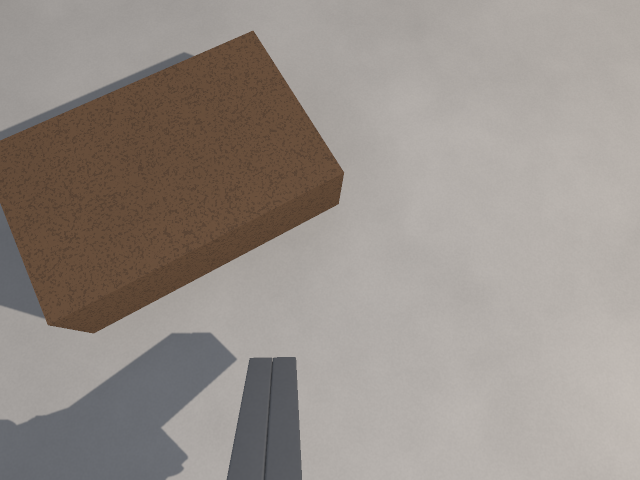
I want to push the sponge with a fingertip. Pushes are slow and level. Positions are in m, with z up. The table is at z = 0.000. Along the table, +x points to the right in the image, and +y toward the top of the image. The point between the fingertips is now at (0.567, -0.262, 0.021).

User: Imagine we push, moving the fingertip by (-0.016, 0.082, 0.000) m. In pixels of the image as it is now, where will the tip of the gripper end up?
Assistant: (233, 116)

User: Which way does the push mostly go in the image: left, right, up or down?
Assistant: up

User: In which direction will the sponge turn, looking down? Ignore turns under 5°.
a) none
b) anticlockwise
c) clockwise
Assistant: b

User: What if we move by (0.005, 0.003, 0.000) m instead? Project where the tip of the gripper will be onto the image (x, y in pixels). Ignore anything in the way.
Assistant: (290, 358)

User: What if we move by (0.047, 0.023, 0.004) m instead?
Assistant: (436, 287)

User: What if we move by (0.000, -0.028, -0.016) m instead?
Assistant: (274, 467)
